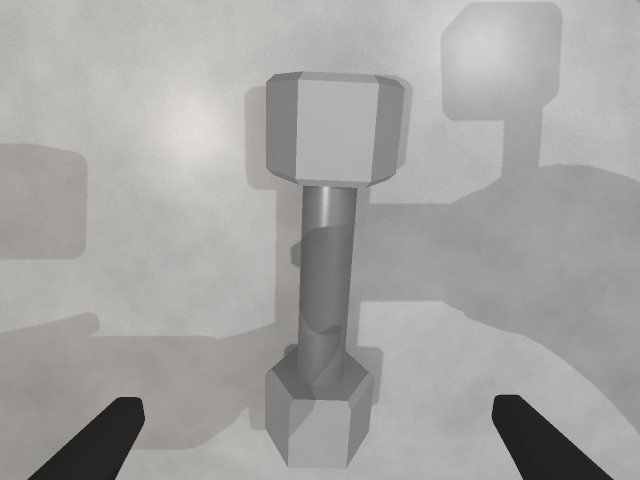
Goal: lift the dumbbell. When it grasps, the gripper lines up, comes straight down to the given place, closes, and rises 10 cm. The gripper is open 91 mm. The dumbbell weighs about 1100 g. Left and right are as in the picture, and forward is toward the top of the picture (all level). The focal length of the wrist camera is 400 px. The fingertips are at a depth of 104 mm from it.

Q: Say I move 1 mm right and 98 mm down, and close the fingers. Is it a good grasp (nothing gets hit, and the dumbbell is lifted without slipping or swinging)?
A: Yes
